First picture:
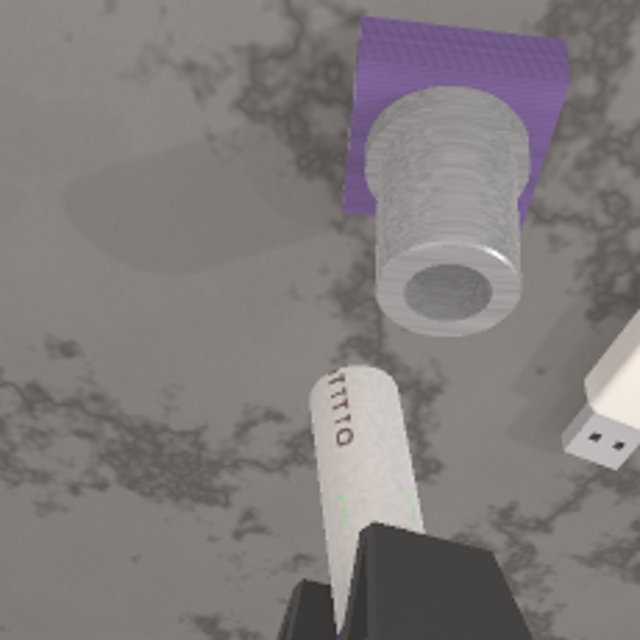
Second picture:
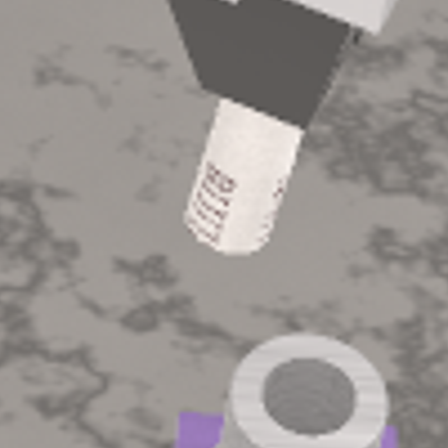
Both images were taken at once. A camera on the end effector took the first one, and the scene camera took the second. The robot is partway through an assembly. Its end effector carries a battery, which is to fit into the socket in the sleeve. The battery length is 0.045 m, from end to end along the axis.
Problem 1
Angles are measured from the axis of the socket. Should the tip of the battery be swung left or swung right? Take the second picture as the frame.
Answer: It should be swung right.

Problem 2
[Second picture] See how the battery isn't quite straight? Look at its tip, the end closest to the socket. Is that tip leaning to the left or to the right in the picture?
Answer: Left

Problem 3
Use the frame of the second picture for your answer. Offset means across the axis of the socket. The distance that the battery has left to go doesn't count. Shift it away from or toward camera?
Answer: Toward

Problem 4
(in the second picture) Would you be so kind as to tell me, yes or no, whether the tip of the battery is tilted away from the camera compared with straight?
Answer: No

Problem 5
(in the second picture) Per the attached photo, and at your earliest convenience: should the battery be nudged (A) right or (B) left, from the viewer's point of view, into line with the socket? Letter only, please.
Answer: A
